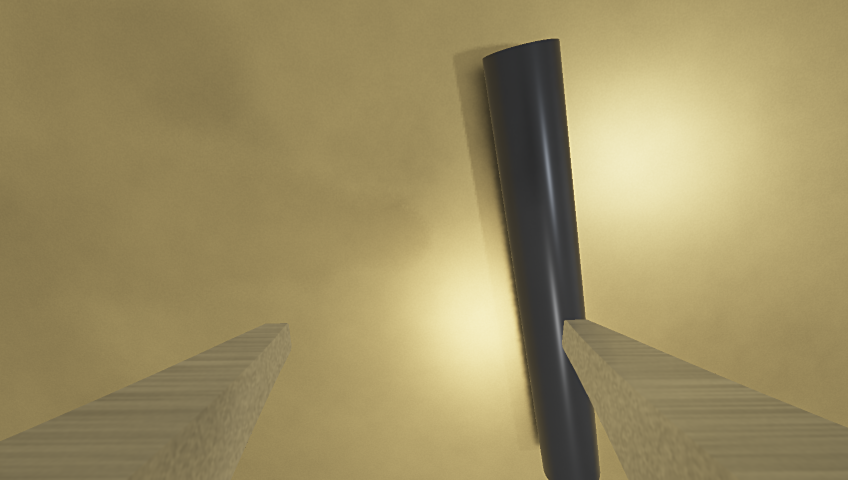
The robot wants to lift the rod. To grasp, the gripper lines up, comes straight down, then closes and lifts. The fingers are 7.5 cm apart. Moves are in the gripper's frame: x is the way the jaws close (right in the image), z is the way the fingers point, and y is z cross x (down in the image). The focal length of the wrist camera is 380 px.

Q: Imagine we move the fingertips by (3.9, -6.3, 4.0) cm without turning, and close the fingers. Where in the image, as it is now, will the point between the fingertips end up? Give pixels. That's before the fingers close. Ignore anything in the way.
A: (543, 96)

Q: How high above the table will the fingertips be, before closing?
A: 3.1 cm

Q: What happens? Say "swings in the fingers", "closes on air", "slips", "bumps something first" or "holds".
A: closes on air

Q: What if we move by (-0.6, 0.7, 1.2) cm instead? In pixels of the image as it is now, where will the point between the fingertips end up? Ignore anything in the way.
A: (407, 334)

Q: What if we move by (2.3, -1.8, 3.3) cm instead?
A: (492, 235)
